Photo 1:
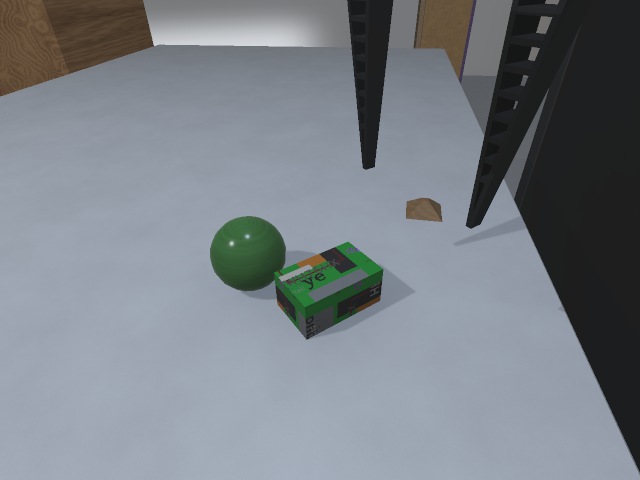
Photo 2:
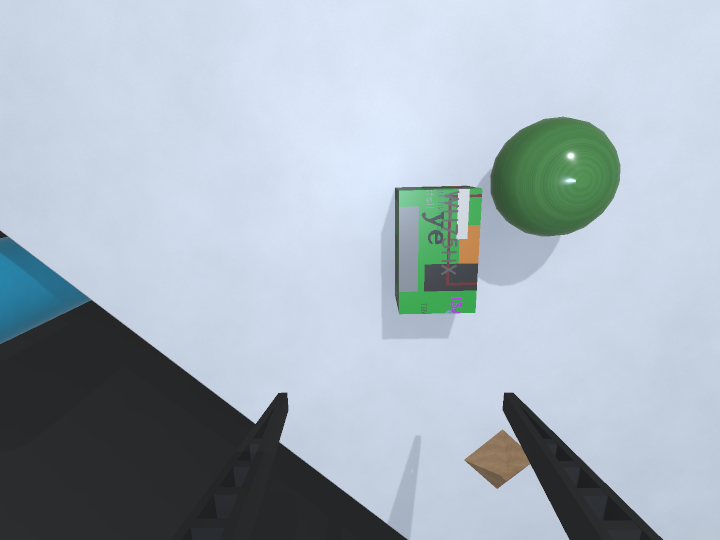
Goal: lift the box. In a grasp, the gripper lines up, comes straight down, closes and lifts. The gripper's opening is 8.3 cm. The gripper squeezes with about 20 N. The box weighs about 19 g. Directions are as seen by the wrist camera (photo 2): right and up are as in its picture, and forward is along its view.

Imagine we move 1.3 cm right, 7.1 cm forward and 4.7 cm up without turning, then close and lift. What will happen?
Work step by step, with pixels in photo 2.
Open fingertips: [333, 276] and [478, 275]
Their height above the table: 0.7 cm
Way in: clear.
The fingers overlap it by 2.3 cm from their tips.
Width at the pads: 4.1 cm
Once gripped, the pads press on it about 10° from head-on.
Weight: about 19 g
Center of mass: [433, 248], 1.8 cm horizontally from the middle of where it's gripped
The pads can hold that.
Answer: It's held firmly, and lifts cleanly.
